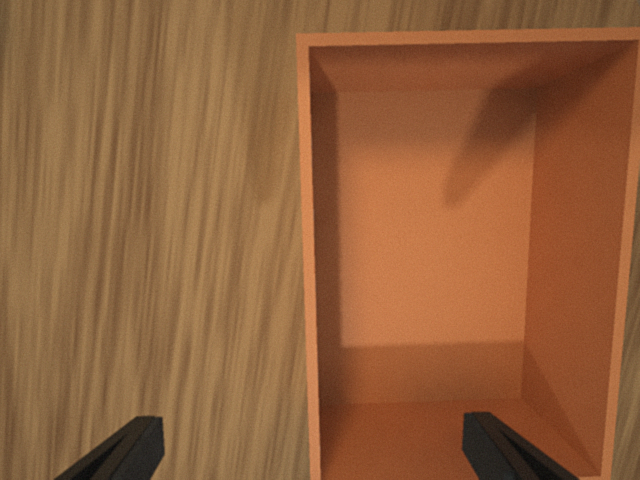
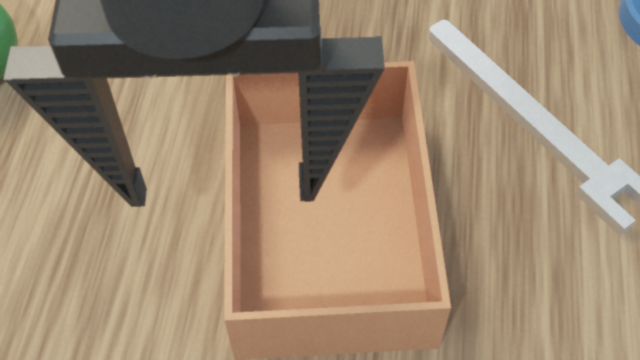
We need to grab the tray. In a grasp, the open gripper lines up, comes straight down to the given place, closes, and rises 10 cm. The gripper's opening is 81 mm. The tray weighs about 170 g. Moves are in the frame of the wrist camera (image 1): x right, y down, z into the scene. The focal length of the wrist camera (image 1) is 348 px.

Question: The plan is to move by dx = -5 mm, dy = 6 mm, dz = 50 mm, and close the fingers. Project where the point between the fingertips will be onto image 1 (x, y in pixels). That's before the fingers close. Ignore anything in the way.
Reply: (304, 380)

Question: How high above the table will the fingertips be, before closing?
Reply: 45 mm

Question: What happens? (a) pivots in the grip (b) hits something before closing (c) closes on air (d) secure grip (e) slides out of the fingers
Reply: d
